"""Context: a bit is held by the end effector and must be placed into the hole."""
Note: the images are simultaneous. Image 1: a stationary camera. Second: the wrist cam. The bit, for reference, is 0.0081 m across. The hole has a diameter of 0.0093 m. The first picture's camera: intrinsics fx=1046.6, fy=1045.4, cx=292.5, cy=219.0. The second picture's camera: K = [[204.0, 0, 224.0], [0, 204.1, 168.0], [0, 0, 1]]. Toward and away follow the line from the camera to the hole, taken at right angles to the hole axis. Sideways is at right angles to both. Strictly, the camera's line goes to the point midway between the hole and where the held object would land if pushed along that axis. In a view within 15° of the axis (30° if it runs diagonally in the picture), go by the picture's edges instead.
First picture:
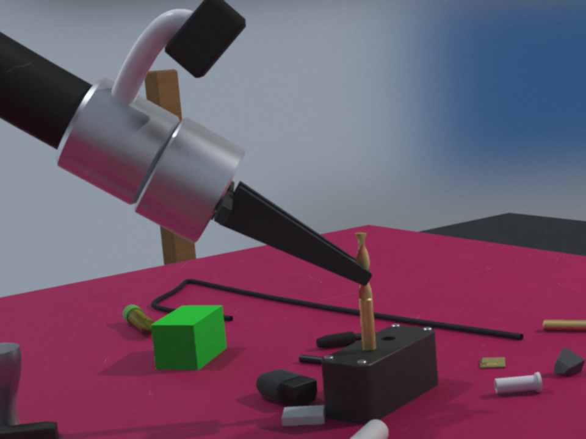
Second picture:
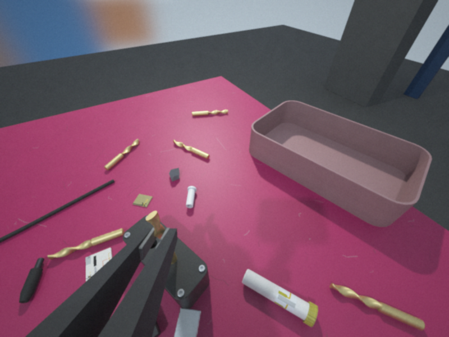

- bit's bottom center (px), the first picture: [369, 349]
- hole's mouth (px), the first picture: [388, 338]
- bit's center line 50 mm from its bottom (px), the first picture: [363, 268]
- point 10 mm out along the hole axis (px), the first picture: [387, 322]
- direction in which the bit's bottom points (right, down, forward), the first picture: [0.08, 0.98, 0.15]
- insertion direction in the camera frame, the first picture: [0.08, 0.98, 0.15]
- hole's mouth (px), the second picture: [152, 243]
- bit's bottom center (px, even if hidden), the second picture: [172, 259]
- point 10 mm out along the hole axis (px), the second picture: [149, 238]
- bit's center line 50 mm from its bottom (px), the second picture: [159, 231]
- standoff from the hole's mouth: 0.1 mm
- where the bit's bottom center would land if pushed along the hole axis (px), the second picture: [172, 259]
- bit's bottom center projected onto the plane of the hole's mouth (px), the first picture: [369, 350]
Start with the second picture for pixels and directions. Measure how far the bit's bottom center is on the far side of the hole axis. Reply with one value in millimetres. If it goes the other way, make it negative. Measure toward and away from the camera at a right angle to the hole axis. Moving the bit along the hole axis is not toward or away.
-24.1
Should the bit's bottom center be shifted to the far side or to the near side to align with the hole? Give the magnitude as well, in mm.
far side, 24.1 mm
